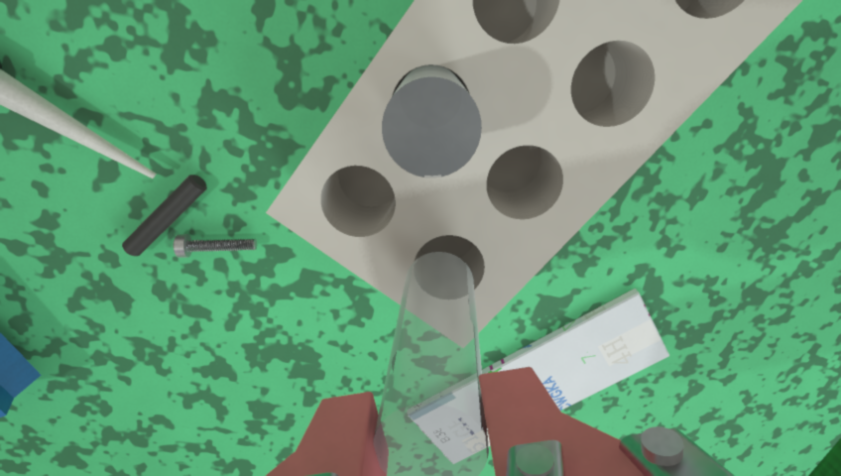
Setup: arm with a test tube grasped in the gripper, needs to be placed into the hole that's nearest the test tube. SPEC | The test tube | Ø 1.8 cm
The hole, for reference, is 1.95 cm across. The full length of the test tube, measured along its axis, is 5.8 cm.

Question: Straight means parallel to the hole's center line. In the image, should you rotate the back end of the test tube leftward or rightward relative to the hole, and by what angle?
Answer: Rightward, 2.4°

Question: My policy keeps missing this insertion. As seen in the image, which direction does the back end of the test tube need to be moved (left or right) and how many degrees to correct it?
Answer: Right, 2.4 degrees

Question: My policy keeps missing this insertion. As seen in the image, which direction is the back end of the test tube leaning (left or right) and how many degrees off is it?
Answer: Left, 2.4 degrees

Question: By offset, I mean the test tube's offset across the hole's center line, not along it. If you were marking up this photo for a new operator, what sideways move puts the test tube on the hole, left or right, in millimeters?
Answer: Right, 2.8 mm

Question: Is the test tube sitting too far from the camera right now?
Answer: Yes
